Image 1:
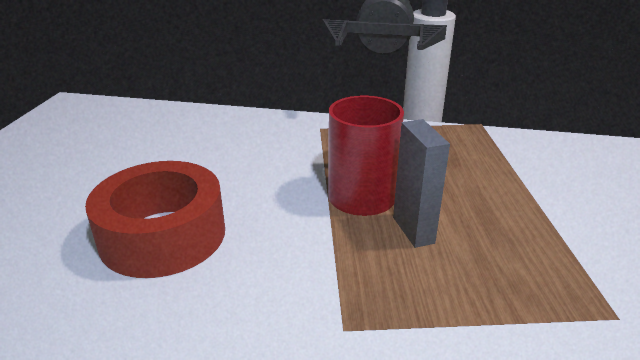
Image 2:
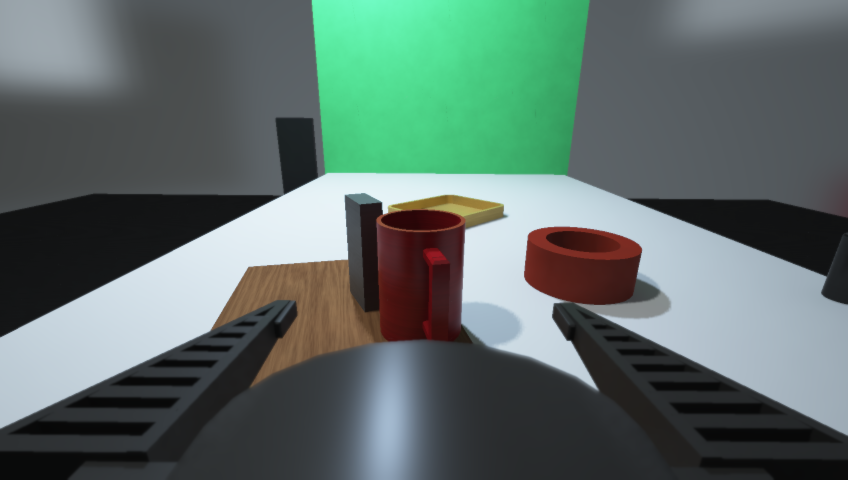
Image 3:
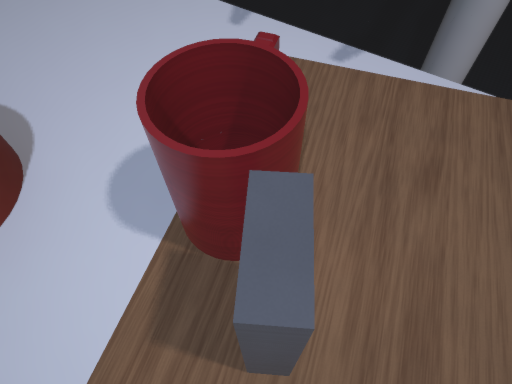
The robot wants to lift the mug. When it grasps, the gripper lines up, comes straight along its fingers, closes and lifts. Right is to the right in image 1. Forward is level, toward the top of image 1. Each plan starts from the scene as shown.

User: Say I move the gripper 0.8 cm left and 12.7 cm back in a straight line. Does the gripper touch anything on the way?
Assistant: No

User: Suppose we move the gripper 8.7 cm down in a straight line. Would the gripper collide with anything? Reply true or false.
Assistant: true

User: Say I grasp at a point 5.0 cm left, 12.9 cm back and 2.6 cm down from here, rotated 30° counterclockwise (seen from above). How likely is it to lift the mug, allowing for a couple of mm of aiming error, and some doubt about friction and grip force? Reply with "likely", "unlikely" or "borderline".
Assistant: likely
